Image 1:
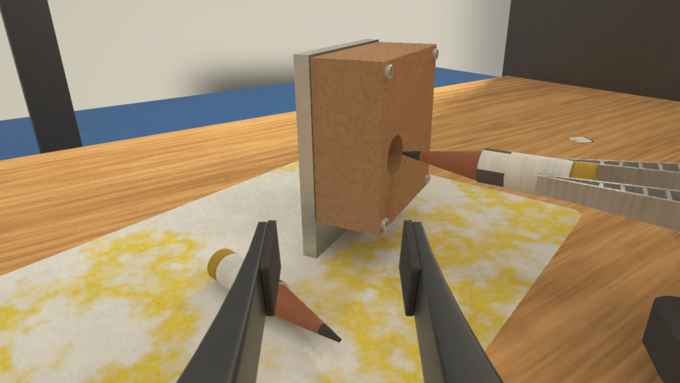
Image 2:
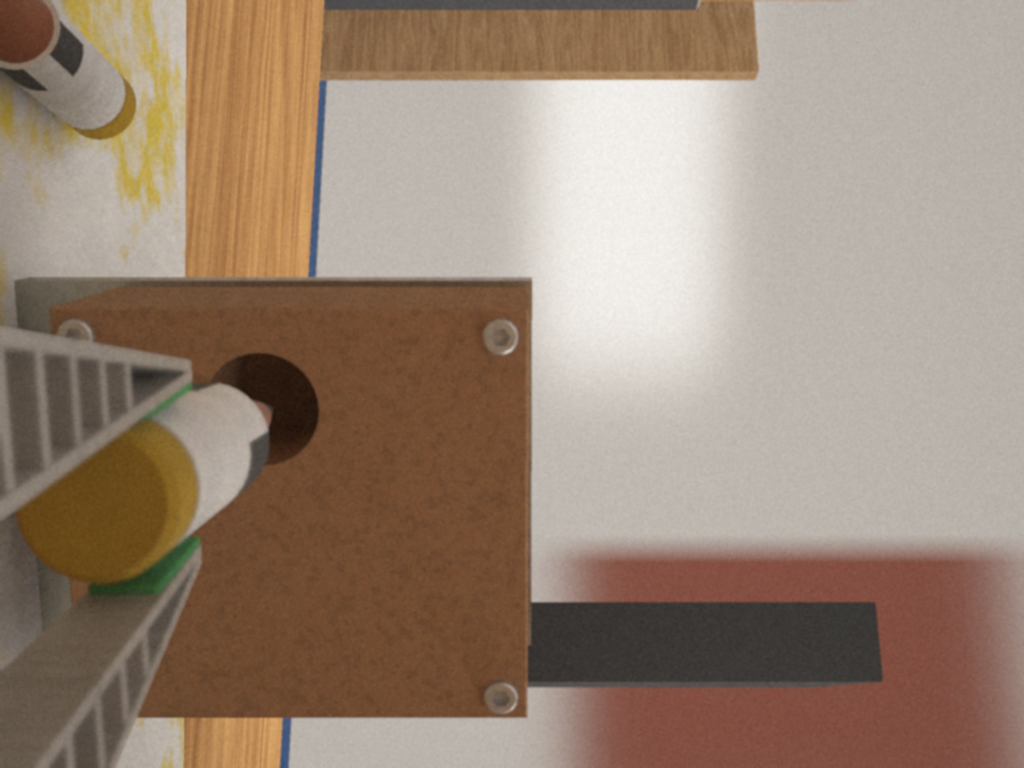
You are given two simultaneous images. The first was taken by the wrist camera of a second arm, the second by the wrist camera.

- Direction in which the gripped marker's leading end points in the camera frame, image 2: [-0.01, -0.08, 1.00]
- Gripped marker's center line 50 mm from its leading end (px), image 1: (495, 168)
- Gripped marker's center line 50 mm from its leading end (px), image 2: (198, 447)

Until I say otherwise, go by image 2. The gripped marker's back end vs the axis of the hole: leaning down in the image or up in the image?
Up
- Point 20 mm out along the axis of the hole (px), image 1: (430, 160)

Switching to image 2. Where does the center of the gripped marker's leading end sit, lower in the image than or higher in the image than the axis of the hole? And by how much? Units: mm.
Higher, 1.0 mm
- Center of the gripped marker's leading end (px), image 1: (402, 153)
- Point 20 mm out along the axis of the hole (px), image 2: (236, 433)
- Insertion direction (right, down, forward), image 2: [0.00, -0.18, 0.98]
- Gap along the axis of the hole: 4.8 mm
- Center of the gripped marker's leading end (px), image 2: (268, 409)
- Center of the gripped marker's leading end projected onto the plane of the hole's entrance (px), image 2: (273, 404)
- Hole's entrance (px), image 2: (261, 409)

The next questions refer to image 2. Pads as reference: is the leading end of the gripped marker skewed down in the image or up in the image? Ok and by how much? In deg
Down, 5.8°
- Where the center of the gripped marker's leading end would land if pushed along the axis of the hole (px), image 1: (394, 151)
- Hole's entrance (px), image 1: (395, 155)
